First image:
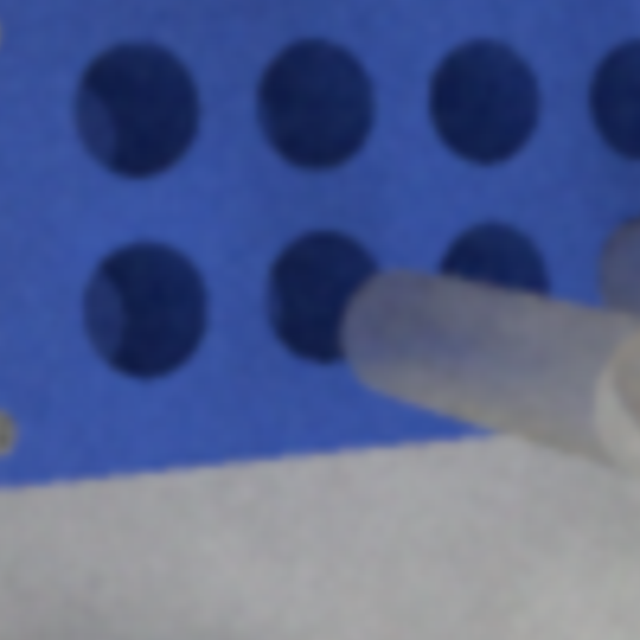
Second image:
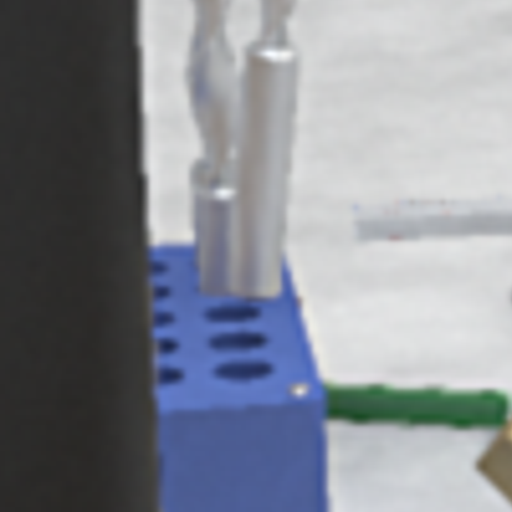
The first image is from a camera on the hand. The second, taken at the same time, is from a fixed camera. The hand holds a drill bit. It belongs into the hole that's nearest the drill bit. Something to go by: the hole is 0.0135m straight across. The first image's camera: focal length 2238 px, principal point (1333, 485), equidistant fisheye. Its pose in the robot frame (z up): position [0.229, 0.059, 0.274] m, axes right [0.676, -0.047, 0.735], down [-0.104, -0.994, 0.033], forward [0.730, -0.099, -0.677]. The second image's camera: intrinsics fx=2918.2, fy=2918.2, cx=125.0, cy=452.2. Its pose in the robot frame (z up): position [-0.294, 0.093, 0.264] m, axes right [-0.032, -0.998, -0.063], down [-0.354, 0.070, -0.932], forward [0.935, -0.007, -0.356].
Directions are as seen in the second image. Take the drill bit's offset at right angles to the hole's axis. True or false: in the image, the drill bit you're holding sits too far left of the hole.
False

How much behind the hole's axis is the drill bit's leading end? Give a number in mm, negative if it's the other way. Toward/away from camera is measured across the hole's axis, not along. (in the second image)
4

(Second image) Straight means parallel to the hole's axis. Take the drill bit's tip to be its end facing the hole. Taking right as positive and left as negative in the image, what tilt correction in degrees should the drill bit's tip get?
7°
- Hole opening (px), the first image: (325, 297)
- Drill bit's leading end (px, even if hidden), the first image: (395, 331)
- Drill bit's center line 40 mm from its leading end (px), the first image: (577, 379)
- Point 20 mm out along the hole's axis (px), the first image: (401, 288)
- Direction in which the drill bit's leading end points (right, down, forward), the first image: [-0.72, -0.16, 0.67]
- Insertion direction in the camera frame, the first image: [-0.74, -0.03, 0.68]
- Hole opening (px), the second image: (237, 341)
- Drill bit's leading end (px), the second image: (252, 294)
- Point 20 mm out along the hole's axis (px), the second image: (232, 254)
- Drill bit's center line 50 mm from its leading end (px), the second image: (270, 73)
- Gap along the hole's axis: 9 mm
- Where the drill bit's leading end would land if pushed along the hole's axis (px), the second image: (254, 334)
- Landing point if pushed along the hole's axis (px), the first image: (359, 333)
